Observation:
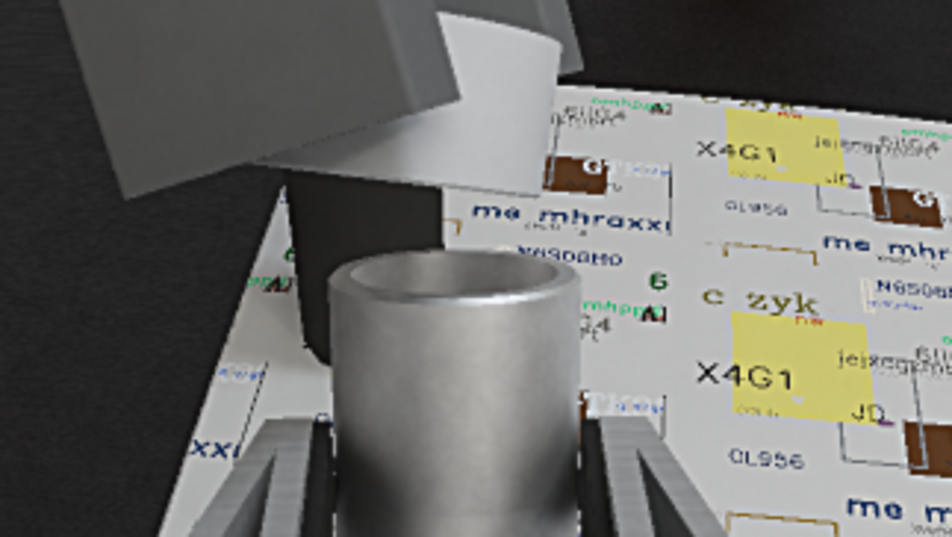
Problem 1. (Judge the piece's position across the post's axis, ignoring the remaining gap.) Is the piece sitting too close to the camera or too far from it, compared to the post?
Too close
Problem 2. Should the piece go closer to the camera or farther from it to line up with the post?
Farther
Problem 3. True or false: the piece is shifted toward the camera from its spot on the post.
True
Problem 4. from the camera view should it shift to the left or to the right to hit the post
to the right
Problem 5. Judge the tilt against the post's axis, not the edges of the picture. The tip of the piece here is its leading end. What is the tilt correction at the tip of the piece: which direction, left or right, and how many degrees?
Right, 8°
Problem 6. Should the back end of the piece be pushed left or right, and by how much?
Left, 8°
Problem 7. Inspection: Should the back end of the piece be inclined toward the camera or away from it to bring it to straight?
The back end should be inclined 8° toward the camera.
